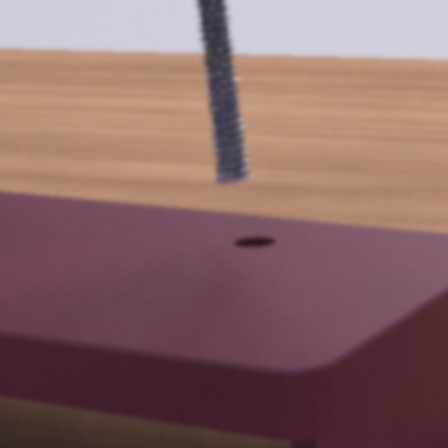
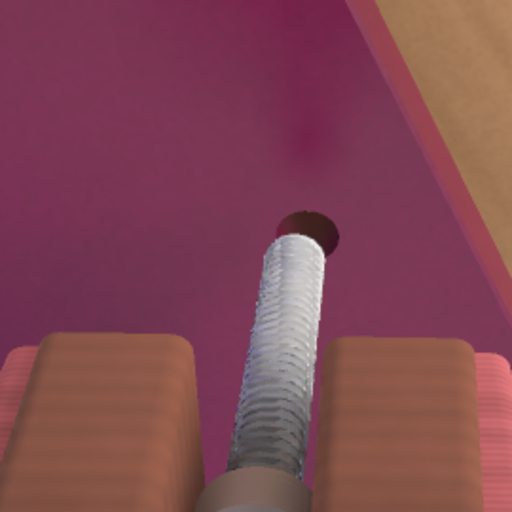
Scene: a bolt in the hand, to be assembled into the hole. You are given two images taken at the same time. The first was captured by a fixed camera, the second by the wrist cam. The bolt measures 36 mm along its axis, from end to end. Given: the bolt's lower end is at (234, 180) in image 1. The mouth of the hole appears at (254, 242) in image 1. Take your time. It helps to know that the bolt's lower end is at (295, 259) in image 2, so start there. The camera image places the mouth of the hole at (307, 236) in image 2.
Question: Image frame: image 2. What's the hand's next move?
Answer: Swing the bolt's rear end 8° further from the camera, pivoting on its tip. Shift the bolt 0.08 cm to the right and 0.34 cm further from the camera. Then push it straight in.
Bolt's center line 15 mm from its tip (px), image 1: (219, 66)
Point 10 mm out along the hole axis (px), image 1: (251, 167)
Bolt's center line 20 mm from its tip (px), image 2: (275, 402)
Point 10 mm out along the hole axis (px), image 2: (299, 309)
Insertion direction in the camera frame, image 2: [-0.02, -0.56, 0.83]
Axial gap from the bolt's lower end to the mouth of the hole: 0.78 cm
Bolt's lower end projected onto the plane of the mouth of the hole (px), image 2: (301, 204)
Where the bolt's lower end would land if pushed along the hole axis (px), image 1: (236, 238)
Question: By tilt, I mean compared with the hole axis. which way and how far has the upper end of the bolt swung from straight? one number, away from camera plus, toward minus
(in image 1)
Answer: +7°
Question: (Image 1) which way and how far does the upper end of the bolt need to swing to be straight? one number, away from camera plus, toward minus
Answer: -7°
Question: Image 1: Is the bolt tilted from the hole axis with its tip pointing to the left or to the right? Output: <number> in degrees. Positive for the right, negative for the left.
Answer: +4
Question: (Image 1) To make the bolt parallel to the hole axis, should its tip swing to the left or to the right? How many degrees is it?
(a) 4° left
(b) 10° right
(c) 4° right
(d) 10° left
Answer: a
